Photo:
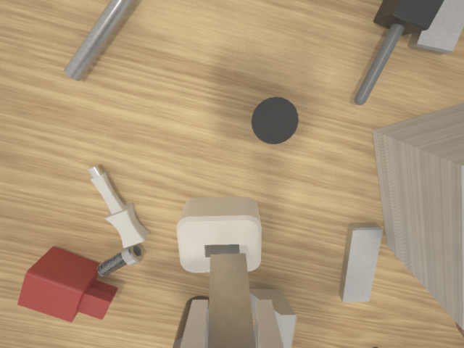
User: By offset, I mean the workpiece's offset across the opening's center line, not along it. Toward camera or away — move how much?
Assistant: 1.8 mm away from the camera.
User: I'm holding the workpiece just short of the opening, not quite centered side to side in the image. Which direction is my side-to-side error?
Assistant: Rightward.
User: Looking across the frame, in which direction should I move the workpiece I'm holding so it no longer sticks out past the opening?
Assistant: To the left.
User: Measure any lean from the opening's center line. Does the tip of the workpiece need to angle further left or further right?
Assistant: Further right
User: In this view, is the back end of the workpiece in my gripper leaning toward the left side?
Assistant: No
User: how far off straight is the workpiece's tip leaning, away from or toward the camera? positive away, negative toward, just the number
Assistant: -15.7°
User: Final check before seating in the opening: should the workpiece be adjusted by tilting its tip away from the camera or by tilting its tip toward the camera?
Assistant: It should be adjusted by tilting its tip 15.7° away from the camera.
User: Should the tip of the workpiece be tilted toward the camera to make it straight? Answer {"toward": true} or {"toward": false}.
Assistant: {"toward": false}
